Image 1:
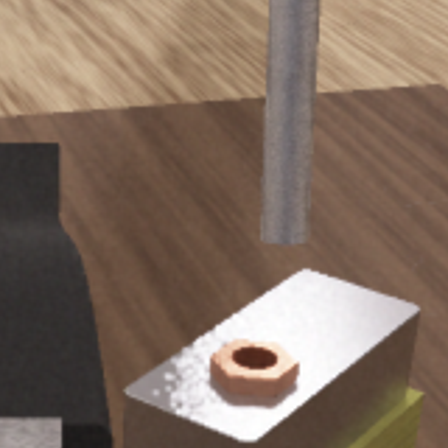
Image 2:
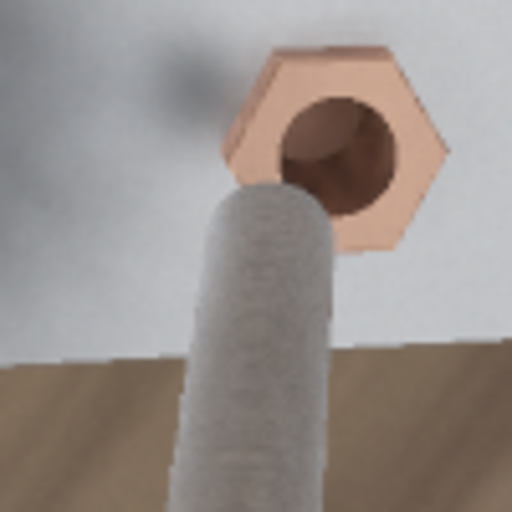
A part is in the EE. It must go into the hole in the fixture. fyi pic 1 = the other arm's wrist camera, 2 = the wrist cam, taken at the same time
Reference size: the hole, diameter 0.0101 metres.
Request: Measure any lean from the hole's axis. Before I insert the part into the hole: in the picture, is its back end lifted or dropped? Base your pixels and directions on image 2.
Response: Dropped
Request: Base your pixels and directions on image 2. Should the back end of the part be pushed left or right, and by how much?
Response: Right, 9°
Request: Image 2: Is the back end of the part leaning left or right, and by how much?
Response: Left, 9°
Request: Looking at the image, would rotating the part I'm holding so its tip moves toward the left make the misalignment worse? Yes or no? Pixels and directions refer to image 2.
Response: No
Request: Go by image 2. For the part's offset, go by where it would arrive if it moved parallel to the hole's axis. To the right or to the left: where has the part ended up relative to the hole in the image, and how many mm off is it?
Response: To the left, 9 mm
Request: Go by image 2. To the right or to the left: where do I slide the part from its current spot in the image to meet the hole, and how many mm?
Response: To the right, 9 mm
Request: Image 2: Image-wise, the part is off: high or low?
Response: Low
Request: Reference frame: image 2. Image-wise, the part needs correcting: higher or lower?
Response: Higher
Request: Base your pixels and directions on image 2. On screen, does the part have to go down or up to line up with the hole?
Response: Up
